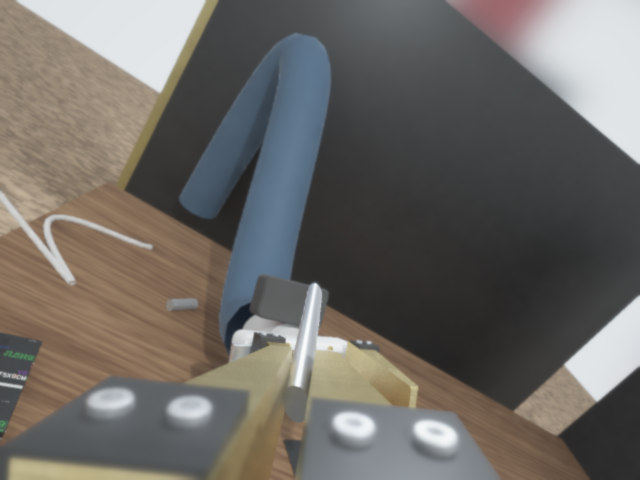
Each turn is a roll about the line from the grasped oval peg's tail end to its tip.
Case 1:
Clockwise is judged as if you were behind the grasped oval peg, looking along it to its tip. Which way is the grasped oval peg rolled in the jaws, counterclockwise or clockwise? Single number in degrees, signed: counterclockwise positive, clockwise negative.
14
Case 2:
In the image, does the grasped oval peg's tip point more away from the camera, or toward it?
Away
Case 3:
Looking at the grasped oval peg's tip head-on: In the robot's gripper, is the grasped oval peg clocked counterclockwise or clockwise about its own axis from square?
Clockwise
